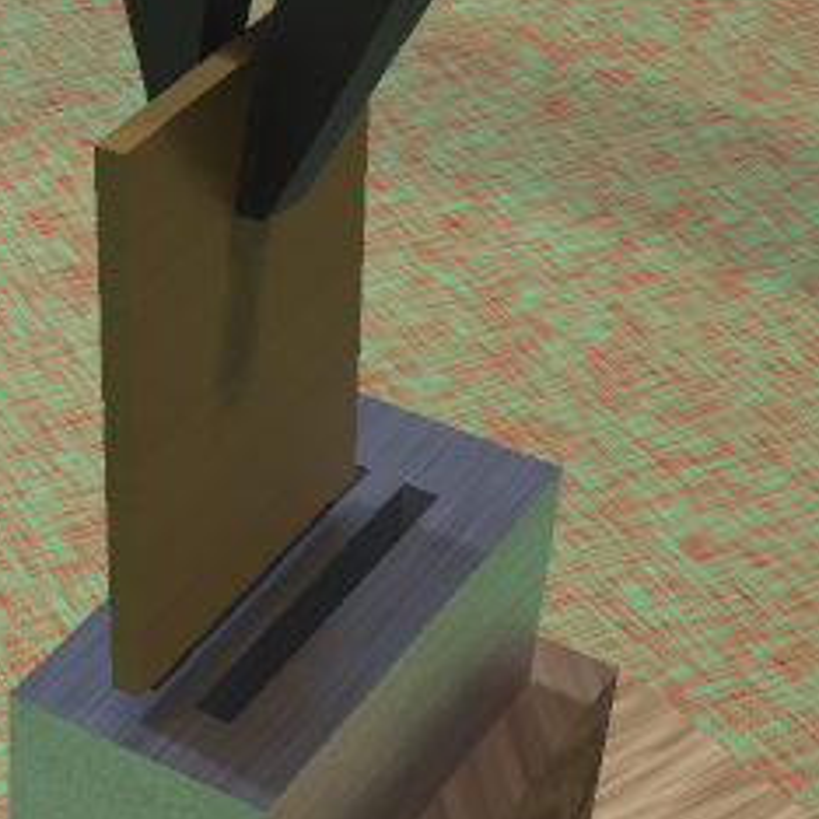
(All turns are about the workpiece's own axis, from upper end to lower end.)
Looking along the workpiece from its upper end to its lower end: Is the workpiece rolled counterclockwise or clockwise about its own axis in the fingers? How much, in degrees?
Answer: 0 degrees
